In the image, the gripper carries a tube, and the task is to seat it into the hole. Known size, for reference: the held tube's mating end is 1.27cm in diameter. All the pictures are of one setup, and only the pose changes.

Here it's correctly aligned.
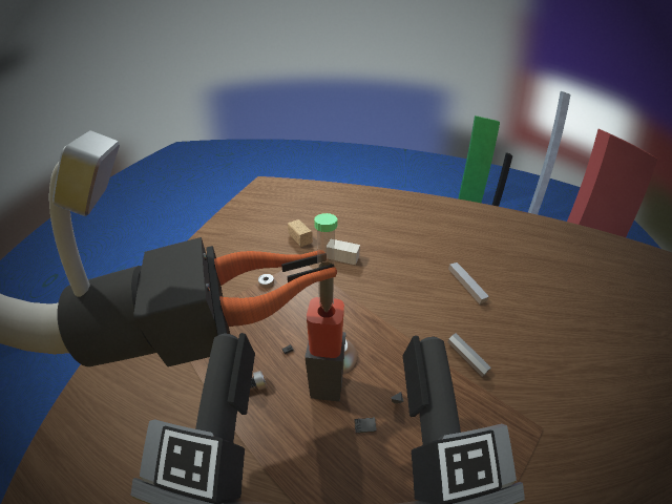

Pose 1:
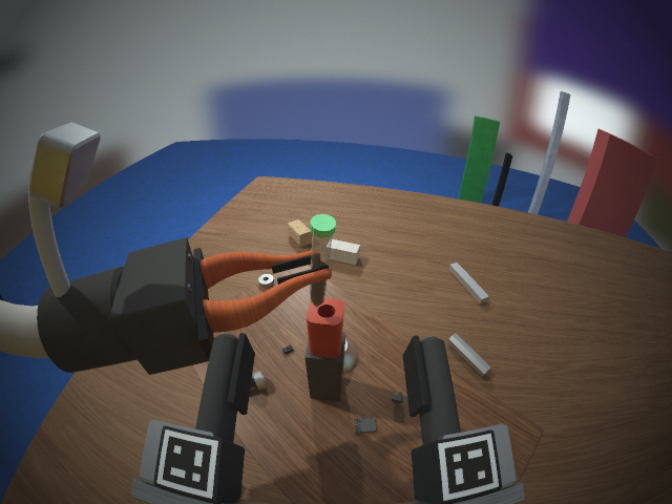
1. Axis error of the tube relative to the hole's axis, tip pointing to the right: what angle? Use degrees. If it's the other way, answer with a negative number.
-4
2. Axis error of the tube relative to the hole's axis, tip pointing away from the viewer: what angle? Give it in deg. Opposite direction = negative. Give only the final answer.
10
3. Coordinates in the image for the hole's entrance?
[326, 311]

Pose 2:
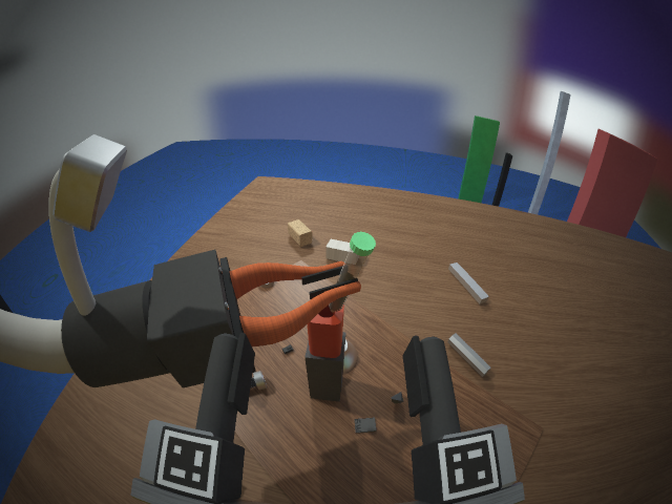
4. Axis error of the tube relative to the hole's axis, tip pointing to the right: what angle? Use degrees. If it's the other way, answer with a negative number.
-11
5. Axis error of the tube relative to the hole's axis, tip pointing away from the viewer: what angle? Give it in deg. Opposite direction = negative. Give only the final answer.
13
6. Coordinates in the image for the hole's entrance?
[326, 311]

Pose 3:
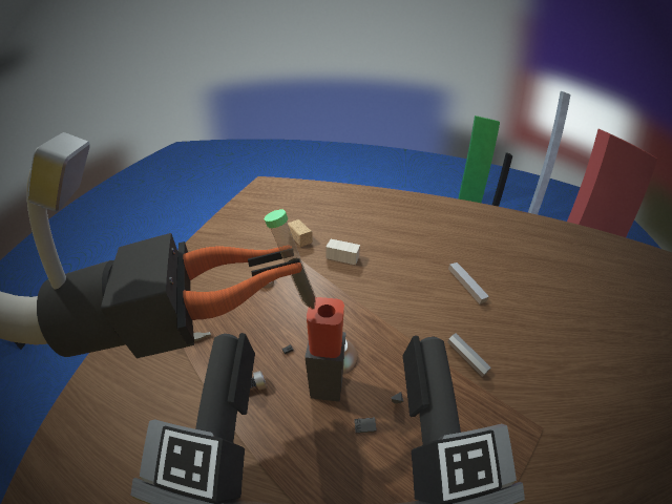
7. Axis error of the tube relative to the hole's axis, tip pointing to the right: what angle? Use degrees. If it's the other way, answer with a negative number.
15
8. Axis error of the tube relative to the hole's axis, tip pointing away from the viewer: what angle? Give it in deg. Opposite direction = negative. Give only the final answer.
-3
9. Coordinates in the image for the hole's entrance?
[326, 311]

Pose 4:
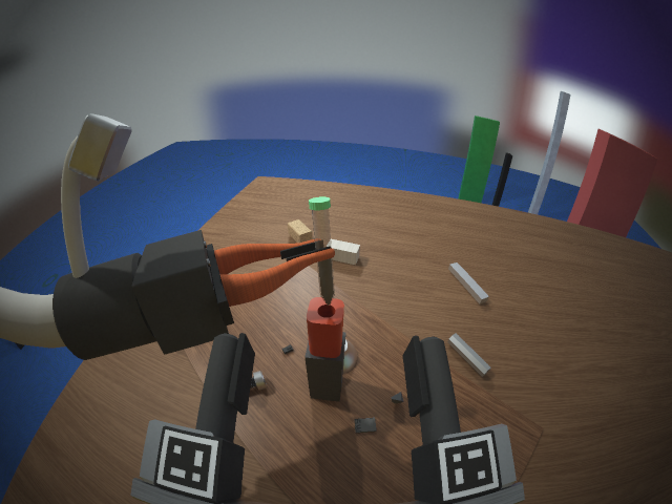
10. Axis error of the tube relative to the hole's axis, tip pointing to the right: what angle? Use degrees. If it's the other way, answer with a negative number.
4
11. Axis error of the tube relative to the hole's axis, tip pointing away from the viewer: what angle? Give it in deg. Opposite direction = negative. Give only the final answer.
-11
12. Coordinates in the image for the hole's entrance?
[326, 311]
